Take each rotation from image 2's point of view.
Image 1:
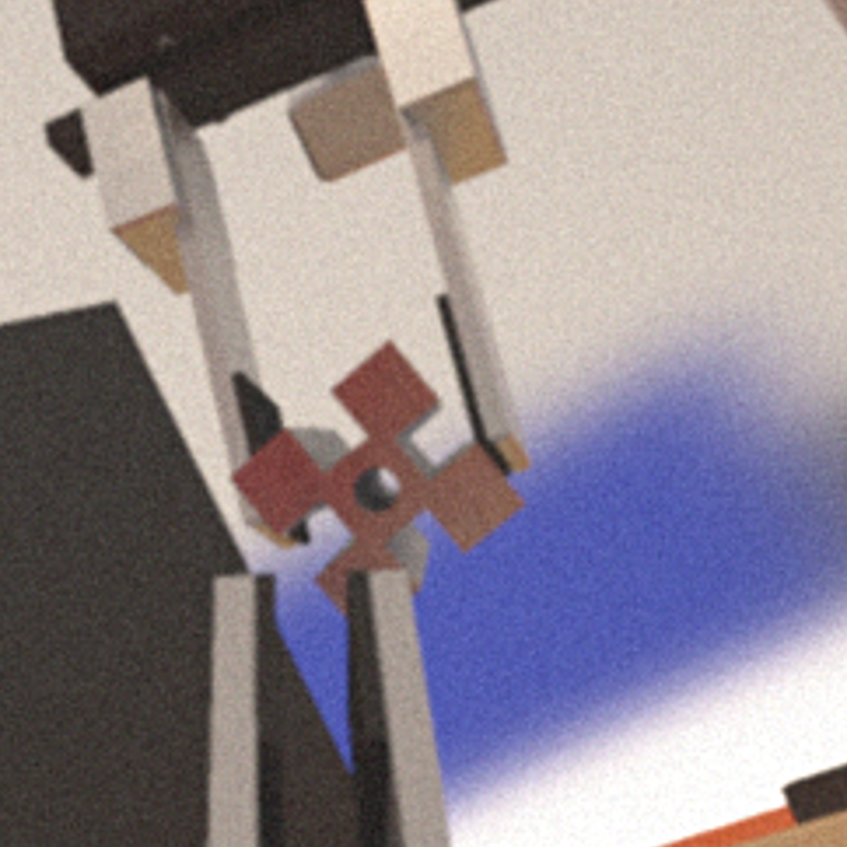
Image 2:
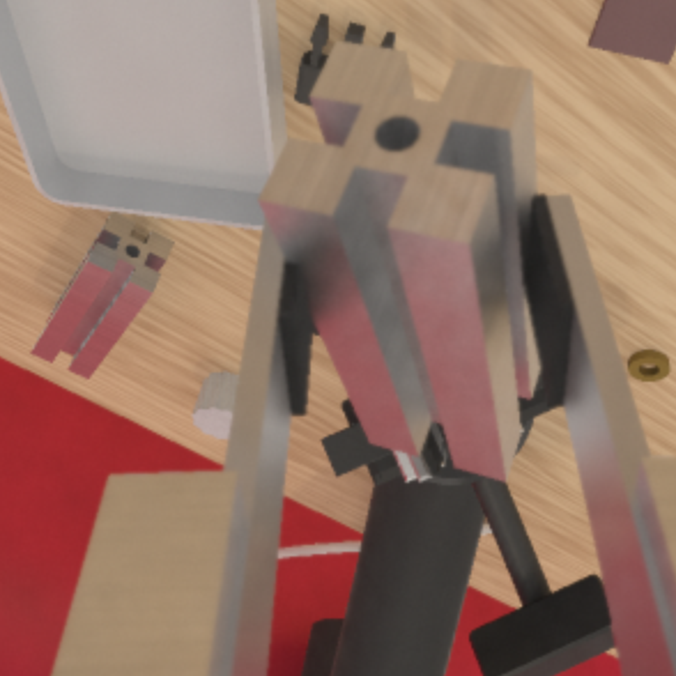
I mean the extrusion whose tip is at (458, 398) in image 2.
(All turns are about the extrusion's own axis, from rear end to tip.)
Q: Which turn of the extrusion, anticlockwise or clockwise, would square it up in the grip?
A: anticlockwise
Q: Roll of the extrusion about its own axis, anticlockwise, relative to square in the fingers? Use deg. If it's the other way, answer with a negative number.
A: -21
